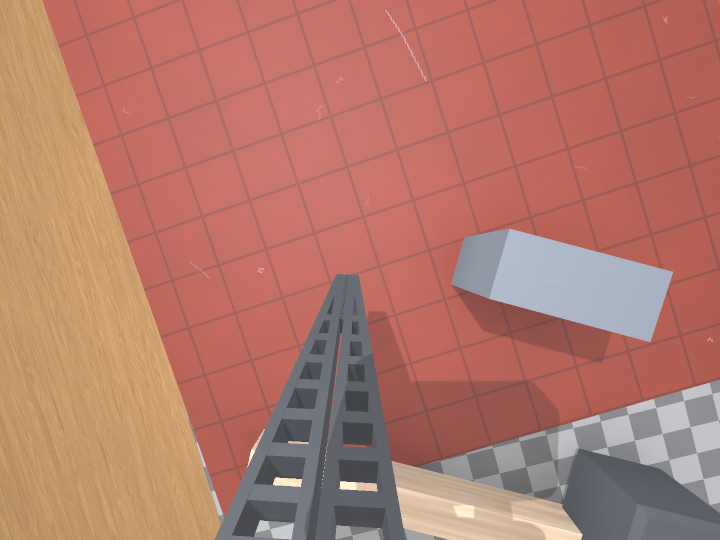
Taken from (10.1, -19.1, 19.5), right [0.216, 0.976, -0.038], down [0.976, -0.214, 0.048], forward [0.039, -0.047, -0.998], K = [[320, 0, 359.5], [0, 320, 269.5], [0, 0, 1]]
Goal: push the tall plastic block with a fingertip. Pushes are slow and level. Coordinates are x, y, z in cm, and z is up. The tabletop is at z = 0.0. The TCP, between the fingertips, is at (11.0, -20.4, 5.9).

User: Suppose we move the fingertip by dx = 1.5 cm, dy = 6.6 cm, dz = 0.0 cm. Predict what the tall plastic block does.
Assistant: It slides along with almost no turn.
